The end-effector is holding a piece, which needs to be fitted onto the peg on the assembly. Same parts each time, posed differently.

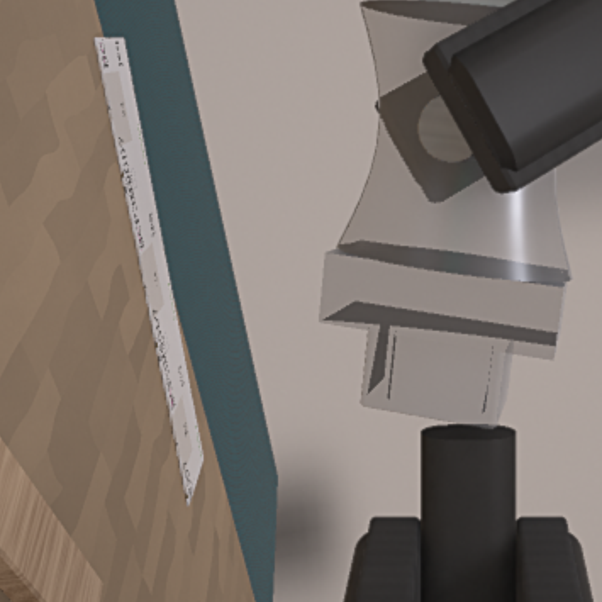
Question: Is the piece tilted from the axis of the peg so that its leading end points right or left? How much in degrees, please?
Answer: 7° left

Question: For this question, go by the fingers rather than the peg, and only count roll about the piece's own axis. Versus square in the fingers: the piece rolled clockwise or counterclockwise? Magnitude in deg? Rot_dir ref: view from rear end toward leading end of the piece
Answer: 25° clockwise

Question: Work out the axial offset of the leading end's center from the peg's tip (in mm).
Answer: 4.2

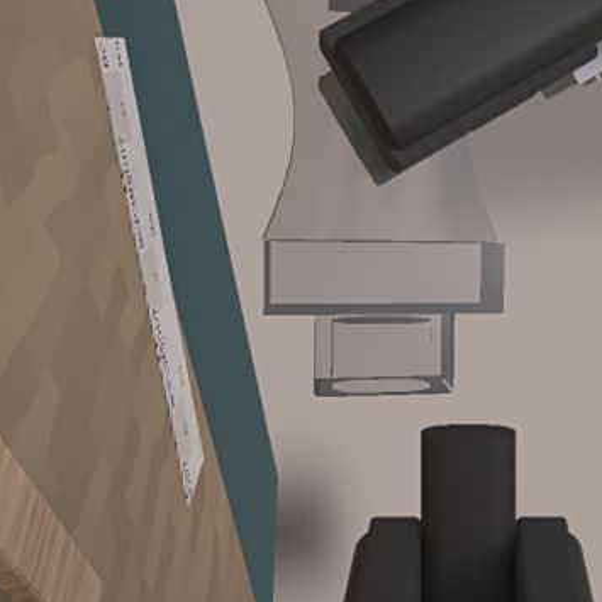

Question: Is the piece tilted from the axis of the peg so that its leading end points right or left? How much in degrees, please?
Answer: 1° left

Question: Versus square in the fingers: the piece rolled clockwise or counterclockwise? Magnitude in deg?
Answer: 0°

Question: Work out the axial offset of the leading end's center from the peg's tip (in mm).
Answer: 6.8

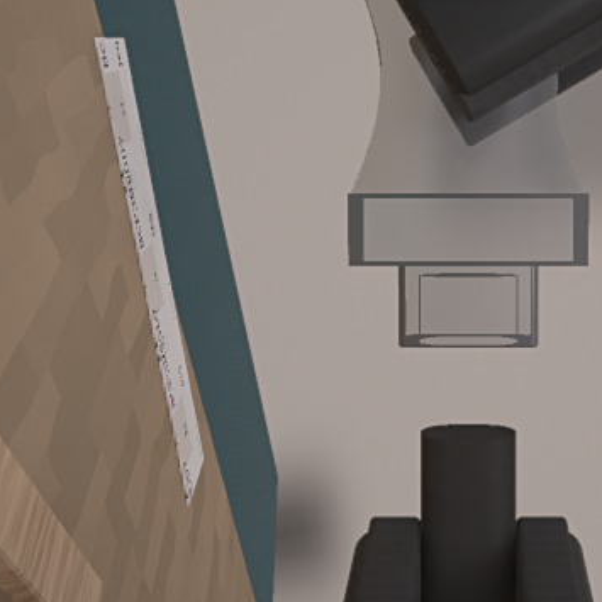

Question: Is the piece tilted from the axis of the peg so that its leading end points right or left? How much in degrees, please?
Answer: 0°

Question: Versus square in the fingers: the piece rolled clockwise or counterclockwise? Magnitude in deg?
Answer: 0°

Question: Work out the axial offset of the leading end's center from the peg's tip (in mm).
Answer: 13.3

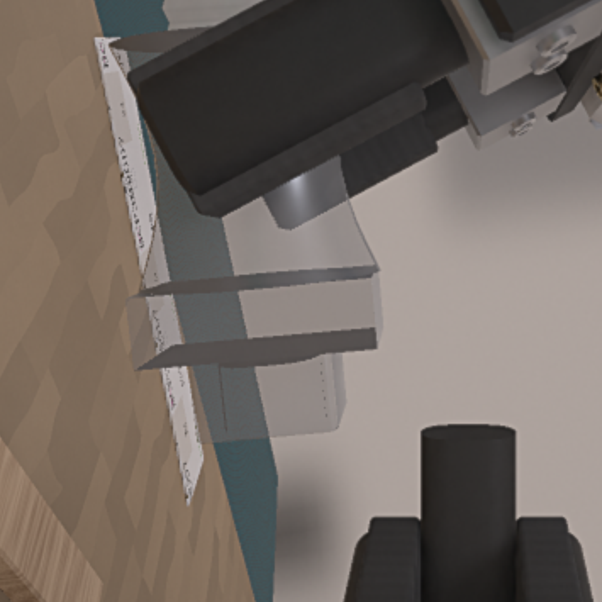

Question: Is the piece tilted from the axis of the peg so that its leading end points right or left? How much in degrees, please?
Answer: 5° right

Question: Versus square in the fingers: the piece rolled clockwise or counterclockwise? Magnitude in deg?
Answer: 3° counterclockwise

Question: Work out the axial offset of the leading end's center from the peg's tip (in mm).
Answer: 1.3

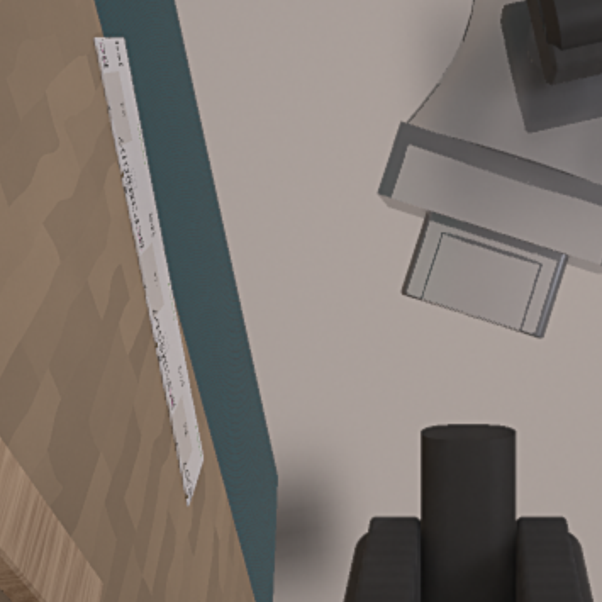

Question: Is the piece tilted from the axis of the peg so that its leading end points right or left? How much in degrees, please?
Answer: 18° left

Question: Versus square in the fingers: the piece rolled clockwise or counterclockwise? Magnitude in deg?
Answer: 0°

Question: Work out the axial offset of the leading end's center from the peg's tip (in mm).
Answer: 17.8

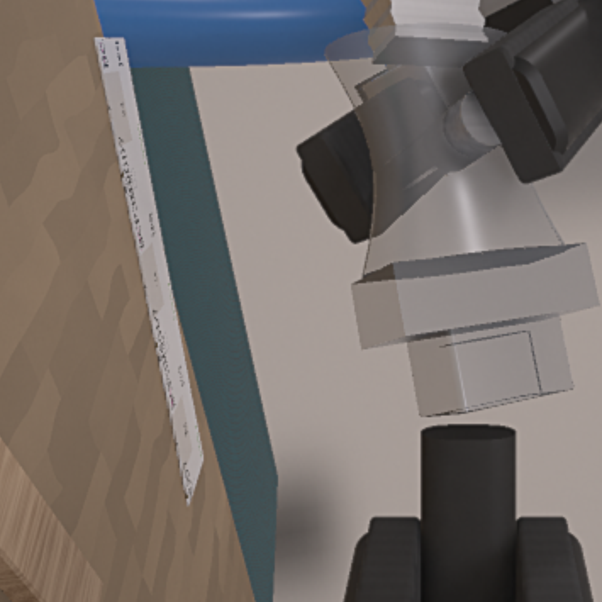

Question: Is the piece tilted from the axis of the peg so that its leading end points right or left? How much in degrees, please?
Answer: 11° right

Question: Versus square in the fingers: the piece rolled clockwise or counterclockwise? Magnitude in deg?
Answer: 23° clockwise

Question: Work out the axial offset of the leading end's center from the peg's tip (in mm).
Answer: 4.1
